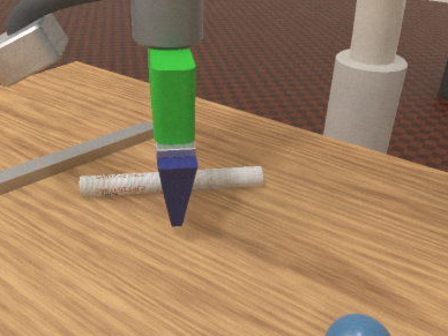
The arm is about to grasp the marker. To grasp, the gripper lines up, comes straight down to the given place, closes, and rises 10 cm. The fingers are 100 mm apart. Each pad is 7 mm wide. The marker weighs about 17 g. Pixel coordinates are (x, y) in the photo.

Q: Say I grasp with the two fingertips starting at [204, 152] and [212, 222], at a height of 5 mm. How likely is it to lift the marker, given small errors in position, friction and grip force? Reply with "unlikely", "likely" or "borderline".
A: likely
